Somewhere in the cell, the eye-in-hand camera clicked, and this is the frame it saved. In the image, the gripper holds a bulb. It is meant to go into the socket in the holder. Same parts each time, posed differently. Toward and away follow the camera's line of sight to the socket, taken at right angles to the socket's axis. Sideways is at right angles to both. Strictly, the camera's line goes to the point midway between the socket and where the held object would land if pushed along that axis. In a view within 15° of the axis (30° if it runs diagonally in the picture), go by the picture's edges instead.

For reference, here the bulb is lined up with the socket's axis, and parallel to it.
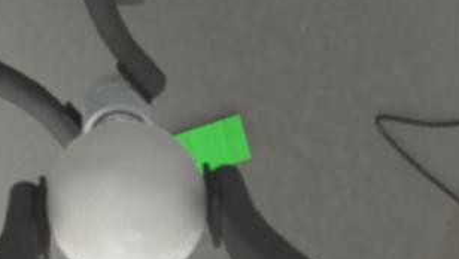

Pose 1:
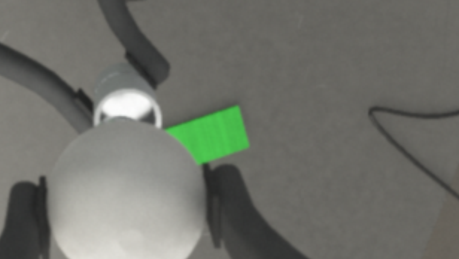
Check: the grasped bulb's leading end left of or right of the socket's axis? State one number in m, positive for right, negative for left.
-0.0034
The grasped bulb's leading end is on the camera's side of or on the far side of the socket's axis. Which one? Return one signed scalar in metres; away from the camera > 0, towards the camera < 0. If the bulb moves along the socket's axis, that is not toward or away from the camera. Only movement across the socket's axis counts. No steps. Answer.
-0.0020
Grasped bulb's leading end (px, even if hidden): (119, 139)
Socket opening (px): (127, 120)
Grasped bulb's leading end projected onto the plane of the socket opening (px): (116, 116)
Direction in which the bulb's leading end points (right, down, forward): [-0.02, -0.25, 0.97]

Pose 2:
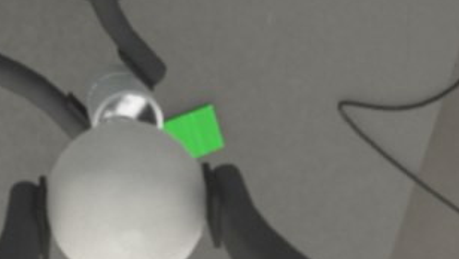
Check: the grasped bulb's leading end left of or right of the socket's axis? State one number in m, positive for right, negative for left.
-0.0041
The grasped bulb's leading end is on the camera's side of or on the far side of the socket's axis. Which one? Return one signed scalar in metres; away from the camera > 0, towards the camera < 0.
0.0001
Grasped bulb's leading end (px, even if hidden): (119, 139)
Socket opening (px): (128, 124)
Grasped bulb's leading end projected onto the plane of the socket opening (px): (115, 129)
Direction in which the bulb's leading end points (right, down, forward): [-0.02, -0.25, 0.97]

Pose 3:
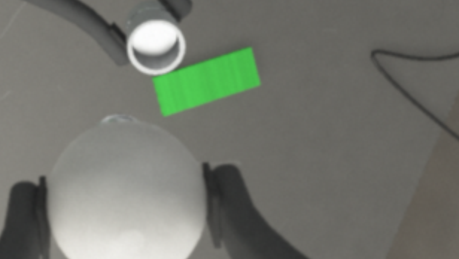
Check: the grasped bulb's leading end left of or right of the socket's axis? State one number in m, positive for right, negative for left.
-0.0165
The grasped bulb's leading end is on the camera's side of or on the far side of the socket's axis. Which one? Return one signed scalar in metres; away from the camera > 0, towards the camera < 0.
0.0041
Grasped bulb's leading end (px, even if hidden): (119, 139)
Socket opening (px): (156, 47)
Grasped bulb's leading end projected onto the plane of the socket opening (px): (115, 63)
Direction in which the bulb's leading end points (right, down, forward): [-0.02, -0.25, 0.97]

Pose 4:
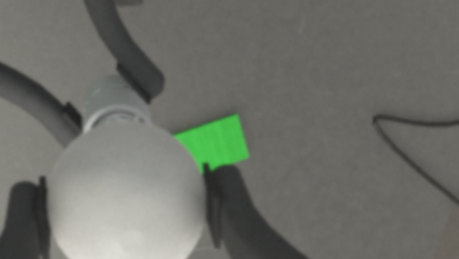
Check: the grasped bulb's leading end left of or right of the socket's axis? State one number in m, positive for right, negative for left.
0.0001
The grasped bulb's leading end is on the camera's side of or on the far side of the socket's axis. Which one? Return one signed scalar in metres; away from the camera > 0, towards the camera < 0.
-0.0007
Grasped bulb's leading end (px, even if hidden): (119, 139)
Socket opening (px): (118, 138)
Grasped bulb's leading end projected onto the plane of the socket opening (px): (118, 136)
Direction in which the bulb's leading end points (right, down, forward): [-0.02, -0.25, 0.97]

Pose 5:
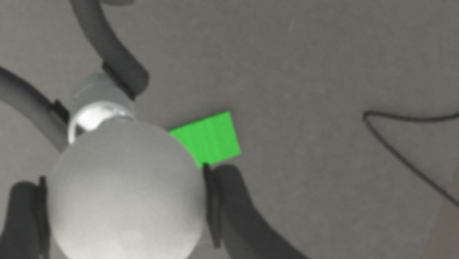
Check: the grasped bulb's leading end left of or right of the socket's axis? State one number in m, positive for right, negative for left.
0.0046
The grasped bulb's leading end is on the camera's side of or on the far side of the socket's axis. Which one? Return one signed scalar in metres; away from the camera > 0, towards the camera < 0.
-0.0020
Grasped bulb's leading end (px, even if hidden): (119, 139)
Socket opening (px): (103, 134)
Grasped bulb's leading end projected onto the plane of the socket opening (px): (117, 127)
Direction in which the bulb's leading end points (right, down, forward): [-0.02, -0.25, 0.97]

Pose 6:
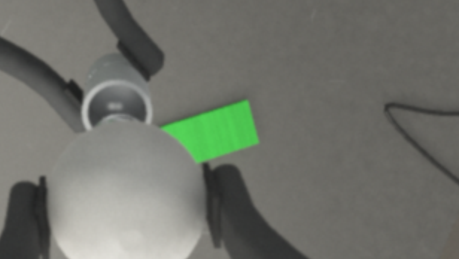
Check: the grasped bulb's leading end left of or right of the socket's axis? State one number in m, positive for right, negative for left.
0.0005
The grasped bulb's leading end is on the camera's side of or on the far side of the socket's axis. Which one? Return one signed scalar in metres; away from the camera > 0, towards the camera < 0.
0.0042
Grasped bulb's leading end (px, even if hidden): (119, 139)
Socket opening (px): (117, 113)
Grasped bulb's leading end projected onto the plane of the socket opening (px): (119, 126)
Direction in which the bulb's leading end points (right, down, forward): [-0.02, -0.25, 0.97]

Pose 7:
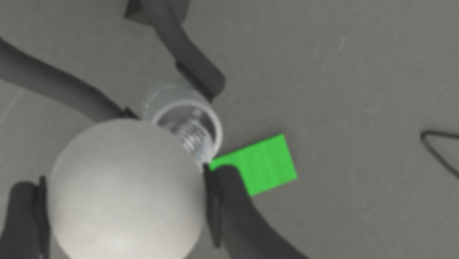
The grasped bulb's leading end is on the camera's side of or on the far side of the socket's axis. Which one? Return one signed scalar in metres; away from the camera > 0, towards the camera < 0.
0.0016
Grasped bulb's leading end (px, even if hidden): (187, 144)
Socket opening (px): (185, 135)
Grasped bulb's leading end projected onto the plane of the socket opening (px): (185, 140)
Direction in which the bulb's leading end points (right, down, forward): [0.48, -0.22, 0.85]
